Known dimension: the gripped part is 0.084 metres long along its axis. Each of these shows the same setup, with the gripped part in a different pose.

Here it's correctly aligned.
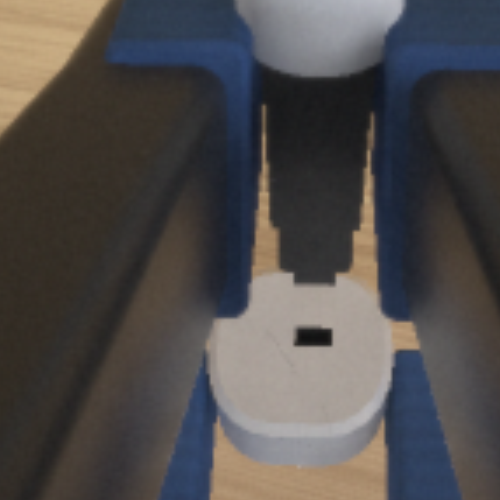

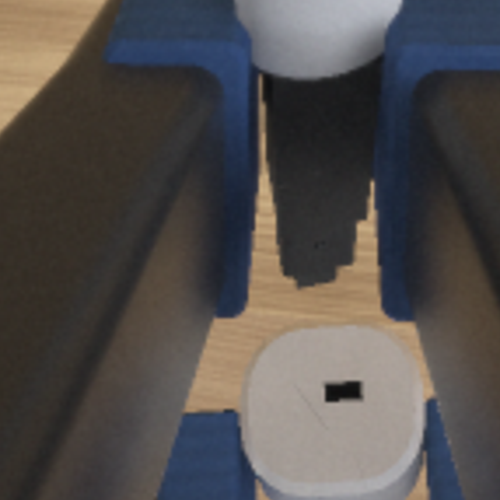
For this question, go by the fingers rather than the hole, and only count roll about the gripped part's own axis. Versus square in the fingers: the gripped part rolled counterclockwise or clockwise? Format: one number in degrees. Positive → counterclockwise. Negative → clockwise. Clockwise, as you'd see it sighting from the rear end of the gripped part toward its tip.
12.3
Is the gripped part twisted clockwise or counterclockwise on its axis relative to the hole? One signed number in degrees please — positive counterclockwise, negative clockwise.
9.3
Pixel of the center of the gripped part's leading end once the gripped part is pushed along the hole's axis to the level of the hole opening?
(328, 349)

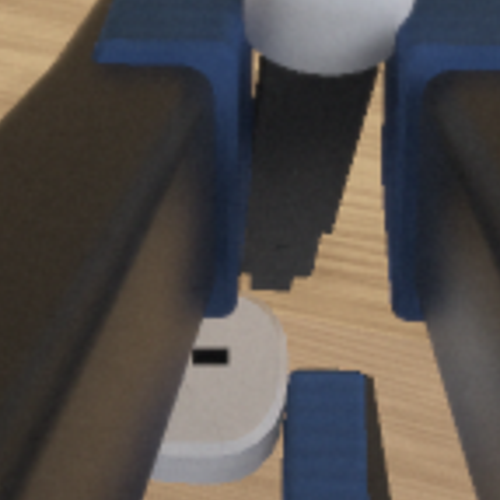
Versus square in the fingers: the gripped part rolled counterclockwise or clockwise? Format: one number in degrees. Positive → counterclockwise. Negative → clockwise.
0.0
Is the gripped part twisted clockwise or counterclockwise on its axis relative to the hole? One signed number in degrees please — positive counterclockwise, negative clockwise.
-0.5
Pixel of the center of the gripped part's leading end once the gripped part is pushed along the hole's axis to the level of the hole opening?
(266, 356)

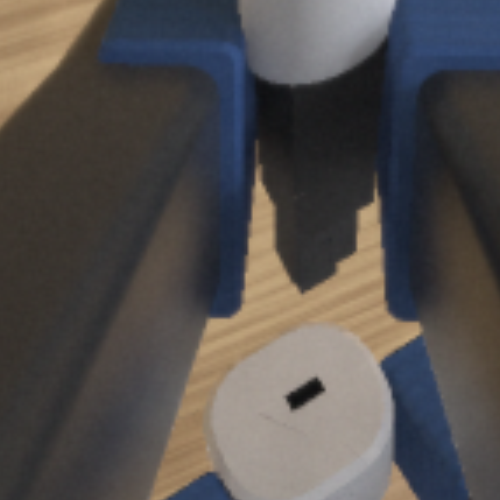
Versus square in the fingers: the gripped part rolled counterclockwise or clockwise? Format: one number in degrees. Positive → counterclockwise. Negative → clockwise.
30.0
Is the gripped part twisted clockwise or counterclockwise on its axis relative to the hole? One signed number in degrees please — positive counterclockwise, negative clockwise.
-1.4
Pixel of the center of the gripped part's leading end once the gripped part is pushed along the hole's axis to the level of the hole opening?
(321, 382)

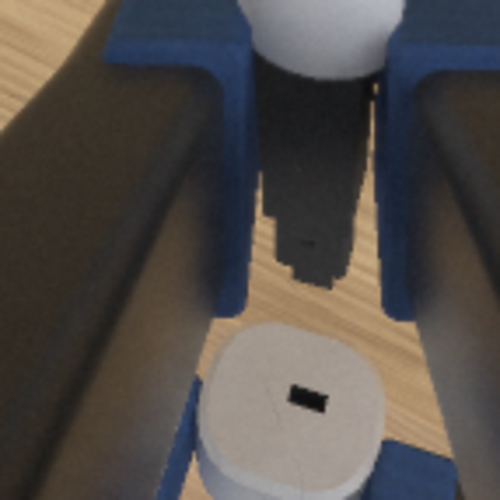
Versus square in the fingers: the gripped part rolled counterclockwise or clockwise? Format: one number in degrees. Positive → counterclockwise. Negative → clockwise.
-13.8
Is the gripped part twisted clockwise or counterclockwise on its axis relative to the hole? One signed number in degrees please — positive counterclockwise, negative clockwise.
0.8
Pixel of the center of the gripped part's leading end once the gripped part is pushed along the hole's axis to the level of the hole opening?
(296, 357)

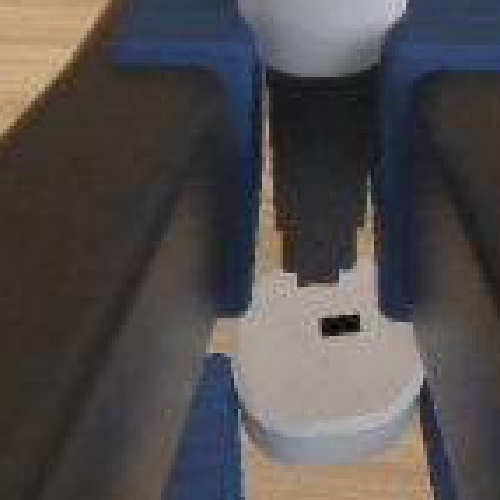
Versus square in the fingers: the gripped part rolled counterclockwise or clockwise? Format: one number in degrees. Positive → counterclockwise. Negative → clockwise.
2.2
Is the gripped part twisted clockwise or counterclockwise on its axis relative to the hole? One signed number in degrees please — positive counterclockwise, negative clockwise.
-5.5
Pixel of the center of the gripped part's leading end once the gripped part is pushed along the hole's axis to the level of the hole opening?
(316, 310)

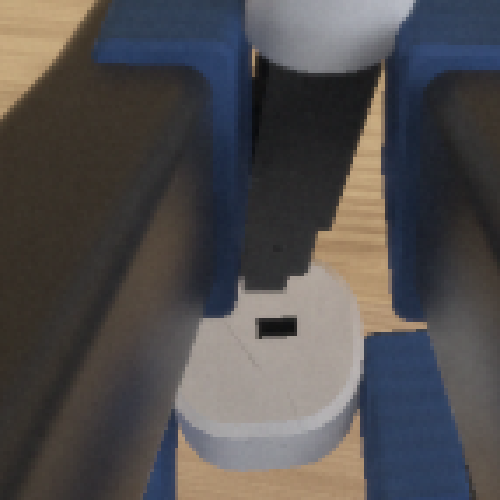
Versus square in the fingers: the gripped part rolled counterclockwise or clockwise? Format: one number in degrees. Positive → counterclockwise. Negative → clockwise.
4.3
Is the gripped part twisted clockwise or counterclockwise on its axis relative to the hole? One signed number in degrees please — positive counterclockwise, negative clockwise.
-0.4
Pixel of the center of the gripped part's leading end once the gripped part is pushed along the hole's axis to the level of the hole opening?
(266, 314)
